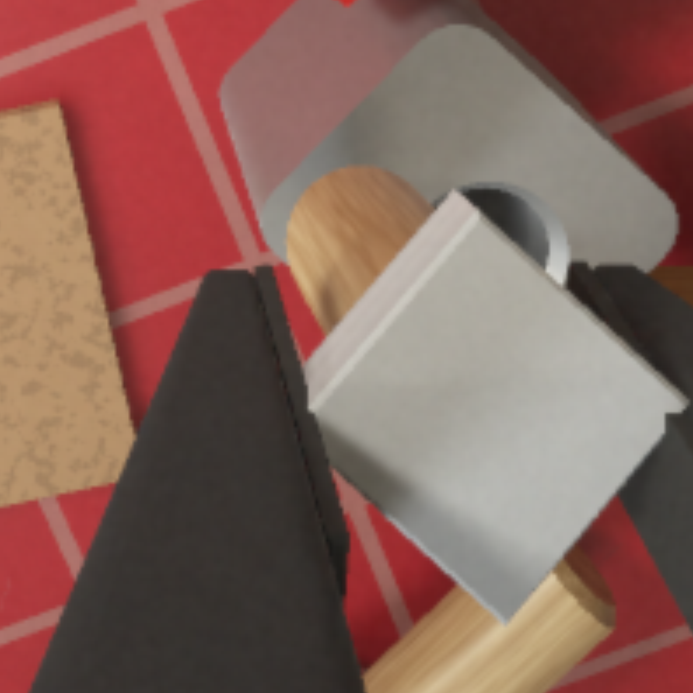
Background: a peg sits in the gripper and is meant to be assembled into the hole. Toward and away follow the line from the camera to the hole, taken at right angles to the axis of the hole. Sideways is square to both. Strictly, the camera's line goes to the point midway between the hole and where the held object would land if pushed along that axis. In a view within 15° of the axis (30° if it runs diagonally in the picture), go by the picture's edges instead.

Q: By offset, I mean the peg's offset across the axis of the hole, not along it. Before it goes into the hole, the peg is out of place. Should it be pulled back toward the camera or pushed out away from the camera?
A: Pushed out

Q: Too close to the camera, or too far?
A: Too close.

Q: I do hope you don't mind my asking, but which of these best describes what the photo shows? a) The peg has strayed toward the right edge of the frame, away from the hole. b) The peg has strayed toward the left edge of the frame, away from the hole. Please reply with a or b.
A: b

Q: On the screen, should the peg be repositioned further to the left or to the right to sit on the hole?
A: It should be repositioned further to the right.

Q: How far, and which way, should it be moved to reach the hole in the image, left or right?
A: 12 mm right

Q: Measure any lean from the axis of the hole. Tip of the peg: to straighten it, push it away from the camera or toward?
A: Toward

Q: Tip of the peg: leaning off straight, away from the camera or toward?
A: Away

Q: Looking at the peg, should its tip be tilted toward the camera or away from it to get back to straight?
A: toward
